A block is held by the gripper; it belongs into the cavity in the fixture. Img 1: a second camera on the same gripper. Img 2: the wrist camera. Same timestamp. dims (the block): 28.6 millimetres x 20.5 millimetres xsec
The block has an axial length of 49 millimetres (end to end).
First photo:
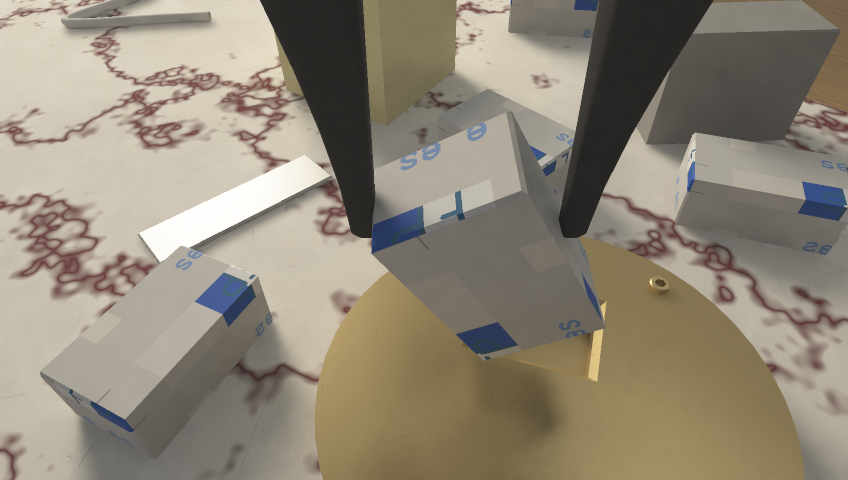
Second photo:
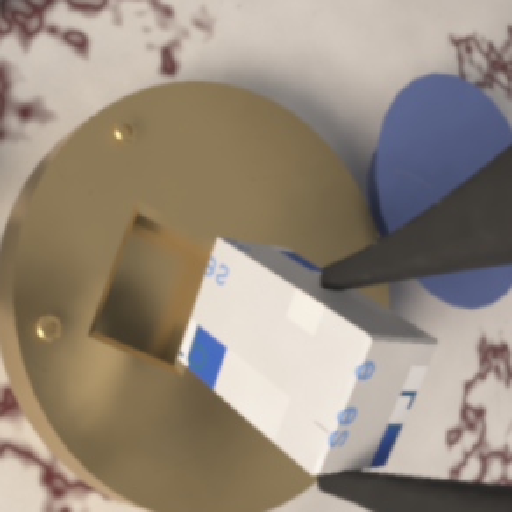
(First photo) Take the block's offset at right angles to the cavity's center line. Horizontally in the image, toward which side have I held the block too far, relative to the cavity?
The left.
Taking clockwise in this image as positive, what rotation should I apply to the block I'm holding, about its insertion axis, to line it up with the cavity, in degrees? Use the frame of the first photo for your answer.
+18°
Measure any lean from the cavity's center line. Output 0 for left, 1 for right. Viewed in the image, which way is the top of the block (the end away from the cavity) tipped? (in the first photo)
0
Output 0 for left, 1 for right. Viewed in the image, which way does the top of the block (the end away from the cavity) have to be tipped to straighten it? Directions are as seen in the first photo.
1
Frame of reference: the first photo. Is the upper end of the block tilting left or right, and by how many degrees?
Left, 24 degrees
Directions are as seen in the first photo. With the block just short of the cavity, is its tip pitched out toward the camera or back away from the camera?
Back away from the camera
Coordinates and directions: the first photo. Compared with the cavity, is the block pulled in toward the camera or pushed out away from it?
Pulled in
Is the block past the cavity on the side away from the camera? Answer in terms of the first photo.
No
